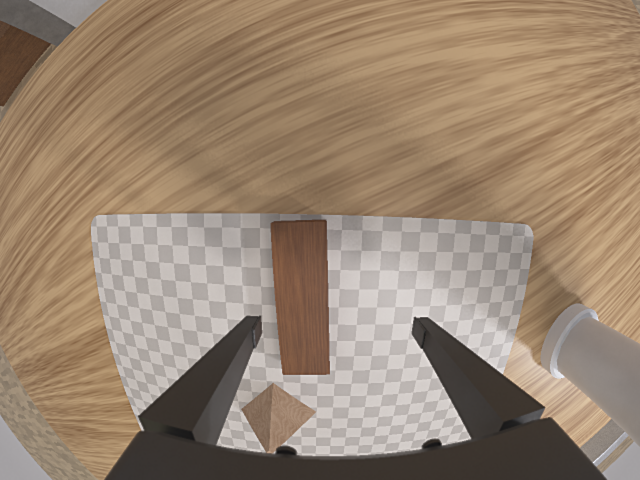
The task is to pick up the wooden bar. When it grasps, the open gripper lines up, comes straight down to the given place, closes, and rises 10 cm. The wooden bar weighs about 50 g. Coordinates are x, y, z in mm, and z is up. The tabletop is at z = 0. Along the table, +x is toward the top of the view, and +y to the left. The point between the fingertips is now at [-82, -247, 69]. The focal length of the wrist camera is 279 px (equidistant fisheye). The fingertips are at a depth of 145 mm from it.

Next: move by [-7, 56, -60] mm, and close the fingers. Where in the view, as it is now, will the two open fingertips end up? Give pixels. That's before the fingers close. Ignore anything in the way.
[210, 295] and [315, 300]

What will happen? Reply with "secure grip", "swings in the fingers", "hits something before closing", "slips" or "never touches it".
hits something before closing

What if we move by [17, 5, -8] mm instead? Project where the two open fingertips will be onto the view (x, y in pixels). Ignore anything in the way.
[253, 290] and [402, 292]

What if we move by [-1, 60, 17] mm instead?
[152, 329] and [301, 344]

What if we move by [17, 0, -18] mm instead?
[266, 284] and [406, 286]

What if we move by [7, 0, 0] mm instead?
[261, 312] and [413, 313]

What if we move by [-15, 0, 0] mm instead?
[264, 347] and [409, 347]

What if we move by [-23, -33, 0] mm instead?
[322, 360] and [456, 353]
